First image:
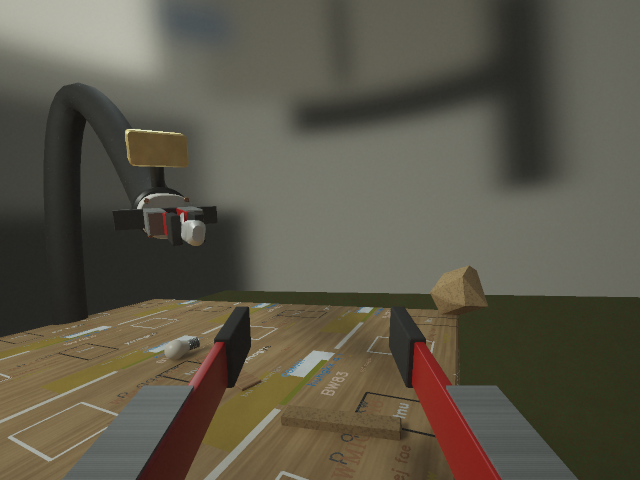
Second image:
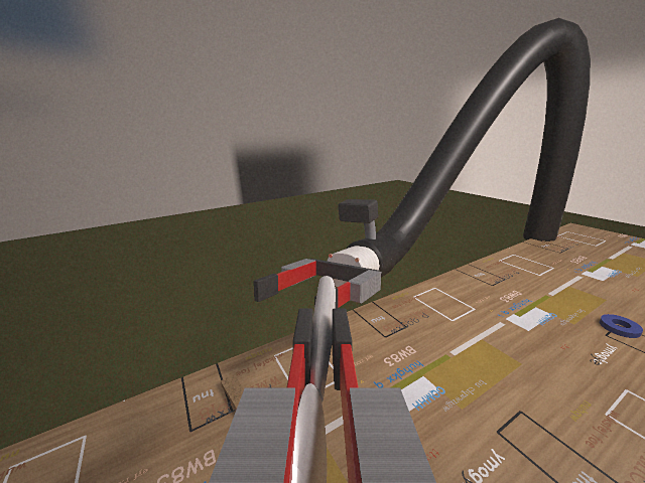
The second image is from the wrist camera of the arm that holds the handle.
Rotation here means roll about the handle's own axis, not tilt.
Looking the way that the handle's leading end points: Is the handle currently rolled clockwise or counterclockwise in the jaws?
Counterclockwise
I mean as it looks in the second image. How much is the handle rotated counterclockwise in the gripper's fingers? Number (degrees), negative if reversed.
13
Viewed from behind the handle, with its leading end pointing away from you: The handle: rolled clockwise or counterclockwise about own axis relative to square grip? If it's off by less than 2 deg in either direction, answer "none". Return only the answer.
Counterclockwise
